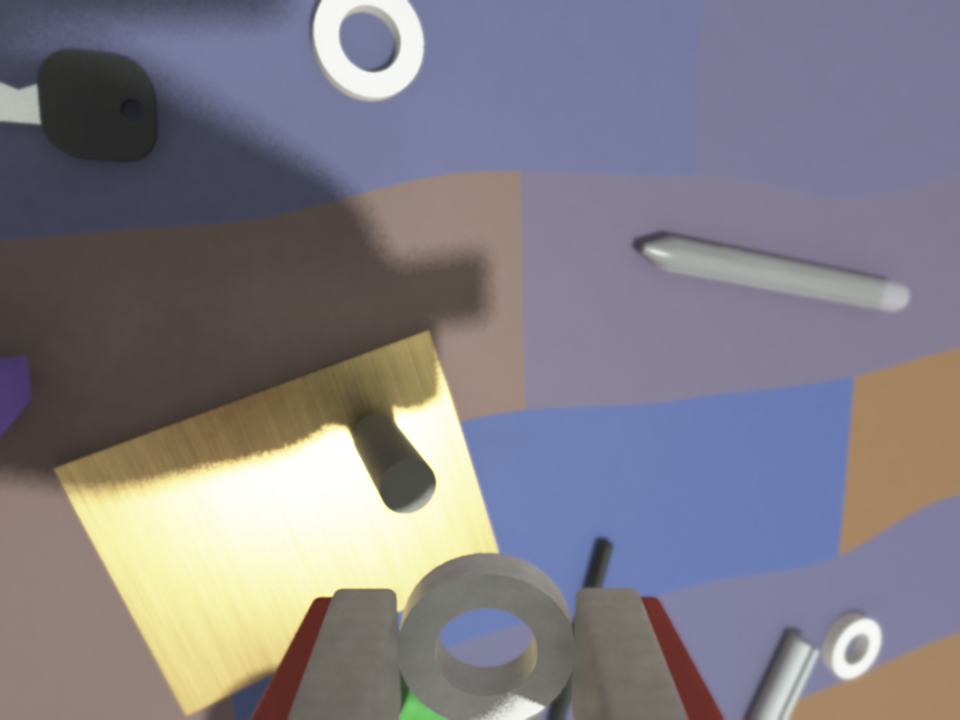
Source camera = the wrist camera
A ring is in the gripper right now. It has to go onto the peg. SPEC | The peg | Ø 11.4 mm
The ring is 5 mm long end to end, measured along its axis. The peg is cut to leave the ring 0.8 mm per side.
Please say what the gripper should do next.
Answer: Tilt the ring's tail end 21° right and 3° up in the image, pivoting on its leading end. Move the ring 0.003 m up in the image. Then slide it straight on.
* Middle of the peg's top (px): (408, 486)
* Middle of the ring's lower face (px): (486, 626)
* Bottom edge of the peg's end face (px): (409, 514)
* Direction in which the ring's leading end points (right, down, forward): [0.00, -0.25, 0.97]
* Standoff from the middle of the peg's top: 0.041 m
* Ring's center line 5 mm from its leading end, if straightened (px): (500, 649)
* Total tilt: 21°
